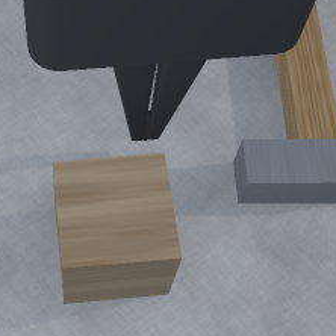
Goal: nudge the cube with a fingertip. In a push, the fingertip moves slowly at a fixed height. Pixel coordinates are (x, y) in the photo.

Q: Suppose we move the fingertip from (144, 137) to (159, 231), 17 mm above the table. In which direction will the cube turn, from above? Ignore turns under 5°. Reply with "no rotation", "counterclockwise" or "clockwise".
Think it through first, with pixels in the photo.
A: In the photo, it goes mostly down.
The center of mass is at (112, 230). Projected to the push's height, it's at (111, 239).
The push's line passes right of the center of mass.
Pushing down, right of the center of mass, turns it clockwise.
Answer: clockwise
